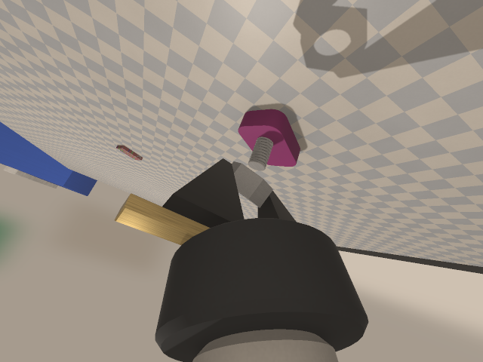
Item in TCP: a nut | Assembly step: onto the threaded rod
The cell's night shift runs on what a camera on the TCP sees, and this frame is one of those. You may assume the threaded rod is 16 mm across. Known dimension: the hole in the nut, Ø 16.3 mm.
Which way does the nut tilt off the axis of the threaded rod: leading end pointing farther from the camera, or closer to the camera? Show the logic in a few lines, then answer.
If it were straight, the nut would be seen about 69° from end-on
It's seen about 83° from end-on
Its tail end leans 83 - 69 = 14° farther from the camera, so its leading end points closer to the camera
Answer: Closer
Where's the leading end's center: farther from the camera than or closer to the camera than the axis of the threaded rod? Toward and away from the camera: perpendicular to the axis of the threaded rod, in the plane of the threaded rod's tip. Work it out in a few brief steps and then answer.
Leading end at x=253, y=175, threaded rod at x=256, y=166
Gap along the axis ≈ 25.9 mm
Pushed straight on, it lands at x=265, y=139
Its miss has a component of 28.4 px closer to the camera
Scale that way ≈ 0.61 px/mm
Offset = 28.4 / 0.61 = 46.6 mm
Answer: Closer
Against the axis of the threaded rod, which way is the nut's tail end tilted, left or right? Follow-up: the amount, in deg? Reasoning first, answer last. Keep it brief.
Leading end at x=253, y=175
10 mm back along its center line: x=243, y=188
If it were straight, that would be at x=247, y=189
The difference has a component of 4.9 px left
At about 1.68 px/mm, that's 4.9 / 1.68 = 2.9 mm
Its tail end leans asin(2.9 / 10) = 17° that way, so its leading end points right
Answer: 17° left
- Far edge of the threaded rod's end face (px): x=255, y=169
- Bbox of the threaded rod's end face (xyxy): [248, 162, 264, 170]
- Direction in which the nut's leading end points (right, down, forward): [0.60, -0.80, 0.07]
